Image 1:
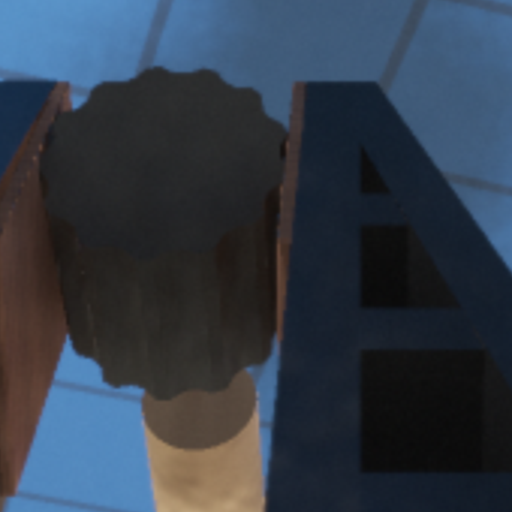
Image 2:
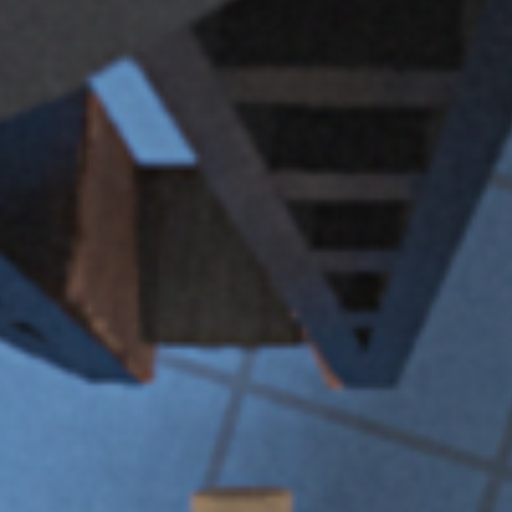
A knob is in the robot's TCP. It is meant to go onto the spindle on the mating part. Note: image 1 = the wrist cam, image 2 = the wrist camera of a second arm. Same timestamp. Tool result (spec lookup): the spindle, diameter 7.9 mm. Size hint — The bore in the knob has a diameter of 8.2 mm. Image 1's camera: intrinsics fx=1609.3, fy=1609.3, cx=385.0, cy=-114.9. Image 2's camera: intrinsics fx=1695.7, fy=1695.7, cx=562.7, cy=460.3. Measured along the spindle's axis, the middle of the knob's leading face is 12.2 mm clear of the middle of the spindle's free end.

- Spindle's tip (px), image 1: [199, 399]
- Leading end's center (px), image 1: [180, 298]
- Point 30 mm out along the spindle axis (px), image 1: [164, 80]
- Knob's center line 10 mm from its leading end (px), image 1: [168, 197]
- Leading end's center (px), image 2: [232, 339]
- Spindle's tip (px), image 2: [242, 492]
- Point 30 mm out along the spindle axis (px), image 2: [236, 110]
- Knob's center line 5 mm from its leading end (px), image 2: [231, 275]
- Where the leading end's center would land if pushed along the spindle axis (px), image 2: [235, 494]
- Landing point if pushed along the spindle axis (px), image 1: [193, 415]
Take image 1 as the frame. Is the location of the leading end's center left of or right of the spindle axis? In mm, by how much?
Left, 0.5 mm
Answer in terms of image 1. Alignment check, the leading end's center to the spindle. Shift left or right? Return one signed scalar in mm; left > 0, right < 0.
-0.5
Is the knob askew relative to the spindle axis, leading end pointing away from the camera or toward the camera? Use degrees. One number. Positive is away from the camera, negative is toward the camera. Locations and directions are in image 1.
3
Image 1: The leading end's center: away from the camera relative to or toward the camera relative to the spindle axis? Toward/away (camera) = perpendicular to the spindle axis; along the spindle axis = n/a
Toward
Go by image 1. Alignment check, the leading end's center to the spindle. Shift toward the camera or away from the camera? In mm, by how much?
Away, 1.2 mm
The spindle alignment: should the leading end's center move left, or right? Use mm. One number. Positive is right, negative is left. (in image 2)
0.5
